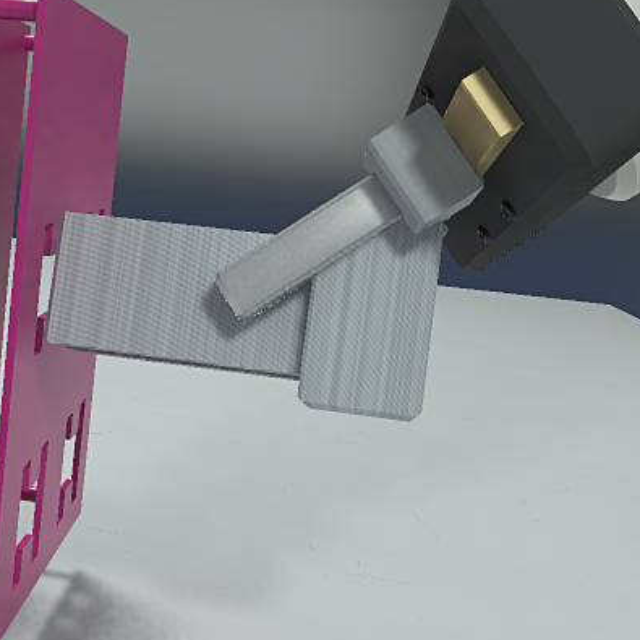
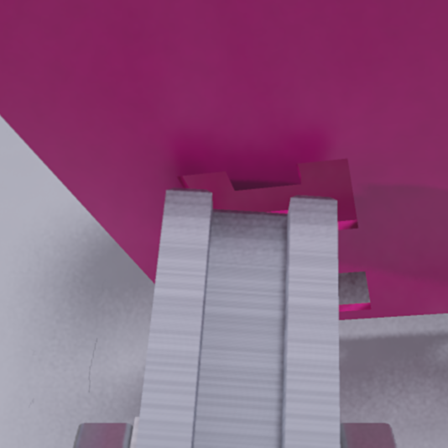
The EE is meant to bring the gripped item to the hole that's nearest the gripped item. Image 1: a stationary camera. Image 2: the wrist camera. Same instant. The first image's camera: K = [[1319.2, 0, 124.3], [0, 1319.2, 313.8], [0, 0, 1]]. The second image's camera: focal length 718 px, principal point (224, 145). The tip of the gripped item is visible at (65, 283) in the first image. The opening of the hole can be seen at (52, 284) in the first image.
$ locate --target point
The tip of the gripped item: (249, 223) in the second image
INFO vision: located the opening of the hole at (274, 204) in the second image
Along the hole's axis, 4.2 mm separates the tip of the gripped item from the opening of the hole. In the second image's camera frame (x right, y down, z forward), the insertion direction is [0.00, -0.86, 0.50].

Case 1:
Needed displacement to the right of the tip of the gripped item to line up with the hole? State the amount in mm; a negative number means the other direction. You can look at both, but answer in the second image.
5.1
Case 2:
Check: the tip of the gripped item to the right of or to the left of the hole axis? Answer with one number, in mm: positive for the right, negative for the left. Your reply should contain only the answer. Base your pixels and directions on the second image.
-5.1
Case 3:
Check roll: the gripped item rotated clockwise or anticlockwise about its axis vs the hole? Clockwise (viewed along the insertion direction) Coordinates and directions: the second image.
clockwise
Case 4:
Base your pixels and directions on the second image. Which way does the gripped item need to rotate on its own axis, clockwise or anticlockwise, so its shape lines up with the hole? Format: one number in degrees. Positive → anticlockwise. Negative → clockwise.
13
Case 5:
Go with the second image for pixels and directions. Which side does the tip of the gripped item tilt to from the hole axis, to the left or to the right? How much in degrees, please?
right, 4°
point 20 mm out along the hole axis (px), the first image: (131, 294)
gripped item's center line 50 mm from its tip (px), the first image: (268, 308)
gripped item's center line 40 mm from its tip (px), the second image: (237, 437)
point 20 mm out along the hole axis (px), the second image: (277, 300)
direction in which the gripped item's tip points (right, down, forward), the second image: [0.07, -0.87, 0.49]
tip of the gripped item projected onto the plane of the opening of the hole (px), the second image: (248, 204)
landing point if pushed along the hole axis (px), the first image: (49, 282)
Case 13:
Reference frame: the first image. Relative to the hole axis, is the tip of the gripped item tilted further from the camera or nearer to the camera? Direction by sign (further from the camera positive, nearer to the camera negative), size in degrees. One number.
4
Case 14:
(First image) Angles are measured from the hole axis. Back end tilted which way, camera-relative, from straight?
Toward the camera.
